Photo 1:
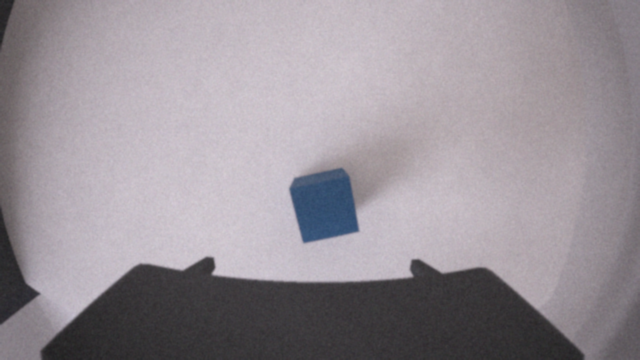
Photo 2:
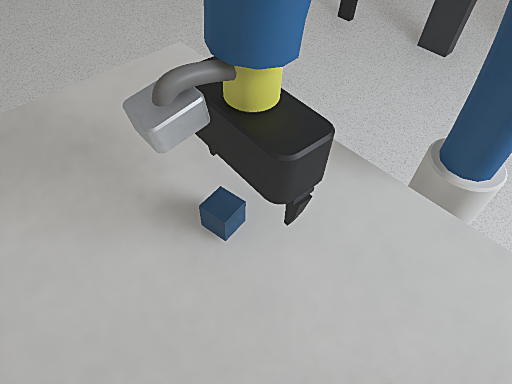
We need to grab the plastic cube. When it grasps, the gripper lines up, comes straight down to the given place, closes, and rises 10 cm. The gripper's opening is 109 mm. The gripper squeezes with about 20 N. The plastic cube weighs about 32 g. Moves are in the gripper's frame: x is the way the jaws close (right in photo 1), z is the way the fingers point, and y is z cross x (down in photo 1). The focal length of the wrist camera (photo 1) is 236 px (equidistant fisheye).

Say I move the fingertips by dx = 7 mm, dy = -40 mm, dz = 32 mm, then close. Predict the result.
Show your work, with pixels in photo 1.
Open fingertips: (237, 180) and (409, 182)
Their height above the table: 14 mm
Way in: clear.
The fingers overlap it by 18 mm from their tips.
Width at the pads: 33 mm
Once gripped, the pads press on it about 5° from head-on.
Weight: about 32 g
Center of mass: (324, 202), 14 mm horizontally from the middle of where it's gripped
The pads can hold that.
Answer: It's held firmly, and lifts cleanly.
